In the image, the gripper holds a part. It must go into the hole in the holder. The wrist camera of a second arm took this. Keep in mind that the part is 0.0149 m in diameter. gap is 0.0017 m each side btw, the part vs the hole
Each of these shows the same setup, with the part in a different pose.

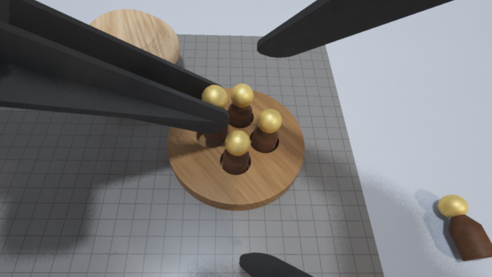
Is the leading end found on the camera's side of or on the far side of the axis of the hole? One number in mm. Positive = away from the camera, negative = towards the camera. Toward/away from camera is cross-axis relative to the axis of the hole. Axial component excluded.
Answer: 0.0

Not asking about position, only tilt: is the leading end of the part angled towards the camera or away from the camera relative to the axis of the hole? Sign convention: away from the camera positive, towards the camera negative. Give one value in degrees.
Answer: -3

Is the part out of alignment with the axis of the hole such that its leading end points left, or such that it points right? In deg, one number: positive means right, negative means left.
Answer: 0
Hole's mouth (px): x=211, y=135
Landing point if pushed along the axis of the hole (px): x=215, y=135
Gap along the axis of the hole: 3.0 mm

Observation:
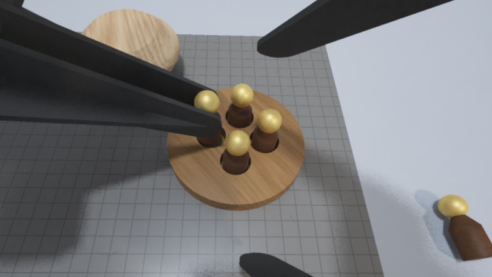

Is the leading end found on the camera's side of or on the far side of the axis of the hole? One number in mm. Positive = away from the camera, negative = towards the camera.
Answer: 0.5

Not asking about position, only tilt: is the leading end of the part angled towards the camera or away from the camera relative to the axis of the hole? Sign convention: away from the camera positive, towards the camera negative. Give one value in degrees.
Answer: 0

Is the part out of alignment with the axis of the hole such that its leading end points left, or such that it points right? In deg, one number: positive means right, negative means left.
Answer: 0
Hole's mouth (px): x=211, y=135
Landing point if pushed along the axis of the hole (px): x=208, y=134
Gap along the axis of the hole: 0.3 mm

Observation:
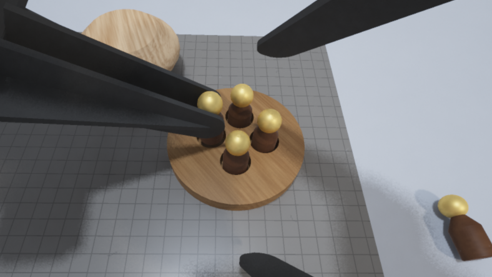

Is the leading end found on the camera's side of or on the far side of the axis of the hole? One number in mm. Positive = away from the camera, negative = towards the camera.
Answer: 0.0

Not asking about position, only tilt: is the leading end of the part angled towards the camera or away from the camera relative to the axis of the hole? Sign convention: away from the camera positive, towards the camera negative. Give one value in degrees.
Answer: 0

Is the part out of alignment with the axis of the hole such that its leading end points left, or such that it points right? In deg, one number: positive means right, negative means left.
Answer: 0
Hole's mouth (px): x=211, y=135
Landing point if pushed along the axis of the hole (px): x=211, y=135
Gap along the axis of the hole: 0.2 mm

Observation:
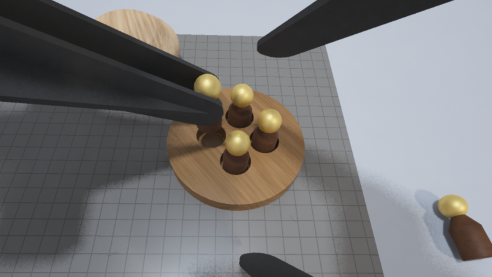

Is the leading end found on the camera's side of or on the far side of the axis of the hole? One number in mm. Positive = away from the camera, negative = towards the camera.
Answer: 0.6

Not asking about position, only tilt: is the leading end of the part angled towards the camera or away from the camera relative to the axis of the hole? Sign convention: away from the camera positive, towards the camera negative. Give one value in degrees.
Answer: 0

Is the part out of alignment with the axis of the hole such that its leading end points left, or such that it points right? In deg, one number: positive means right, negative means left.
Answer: 0
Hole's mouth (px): x=211, y=135
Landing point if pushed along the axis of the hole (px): x=209, y=134
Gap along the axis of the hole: 11.2 mm
